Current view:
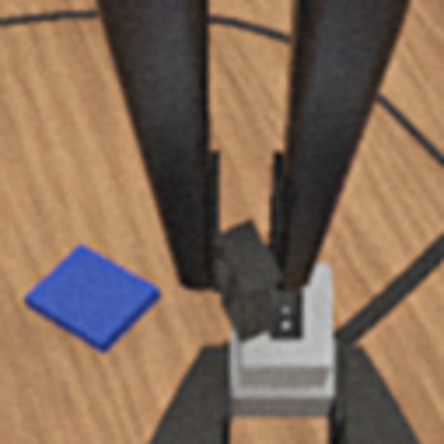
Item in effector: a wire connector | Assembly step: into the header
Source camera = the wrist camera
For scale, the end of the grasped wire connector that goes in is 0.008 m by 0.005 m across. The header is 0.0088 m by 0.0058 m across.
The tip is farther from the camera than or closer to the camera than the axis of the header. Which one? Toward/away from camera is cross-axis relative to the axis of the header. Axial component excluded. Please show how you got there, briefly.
Tip at x=243, y=316, header at x=286, y=314
Gap along the axis ≈ 1.8 mm
Pushed straight in, it lands at x=243, y=320
Its miss has a component of 10.7 px closer to the camera
Scale that way ≈ 6.0 px/mm
Offset = 10.7 / 6.0 = 1.8 mm
So: Closer

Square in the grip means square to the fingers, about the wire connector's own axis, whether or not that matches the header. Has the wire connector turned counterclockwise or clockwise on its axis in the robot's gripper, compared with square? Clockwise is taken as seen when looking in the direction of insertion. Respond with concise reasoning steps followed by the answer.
Across its tip, its midline runs from x=229, y=323 to x=258, y=309
Square in the fingers, that would run from x=227, y=316 to x=259, y=316
So it's rolled about 26° counterclockwise
So: Counterclockwise

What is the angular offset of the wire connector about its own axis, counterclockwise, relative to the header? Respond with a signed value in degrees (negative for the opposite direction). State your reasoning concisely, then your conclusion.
Across its tip, its midline runs from x=229, y=323 to x=258, y=309
Matched to the header, that would run from x=227, y=316 to x=259, y=316
So it's rolled about 26° counterclockwise
So: 26

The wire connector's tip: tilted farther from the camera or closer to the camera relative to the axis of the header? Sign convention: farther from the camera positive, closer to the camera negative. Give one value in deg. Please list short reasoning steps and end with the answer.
If it were straight, the wire connector would be seen about 19° from end-on
It's seen about 18° from end-on
Its tail end leans 19 - 18 = 1° closer to the camera, so its tip points farther from the camera
So: 1

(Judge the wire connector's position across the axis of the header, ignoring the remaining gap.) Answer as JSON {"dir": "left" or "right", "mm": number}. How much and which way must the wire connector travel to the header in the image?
{"dir": "right", "mm": 6.6}

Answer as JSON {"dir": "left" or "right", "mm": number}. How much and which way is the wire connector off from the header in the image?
{"dir": "left", "mm": 6.6}

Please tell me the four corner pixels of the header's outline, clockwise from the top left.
x=267, y=288, x=304, y=288, x=305, y=340, x=268, y=340

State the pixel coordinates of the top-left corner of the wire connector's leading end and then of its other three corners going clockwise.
x=218, y=301, x=246, y=288, x=269, y=331, x=240, y=345

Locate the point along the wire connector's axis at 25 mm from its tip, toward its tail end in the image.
x=248, y=260

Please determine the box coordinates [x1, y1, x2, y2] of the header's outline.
[267, 288, 305, 340]

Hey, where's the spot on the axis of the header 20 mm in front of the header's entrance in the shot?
x=294, y=269

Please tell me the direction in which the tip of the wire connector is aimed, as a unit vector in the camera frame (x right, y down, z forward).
[0.00, 0.25, 0.97]

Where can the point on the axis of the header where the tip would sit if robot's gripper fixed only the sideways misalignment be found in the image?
x=286, y=310

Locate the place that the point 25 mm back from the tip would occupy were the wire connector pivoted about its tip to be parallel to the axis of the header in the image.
x=247, y=258
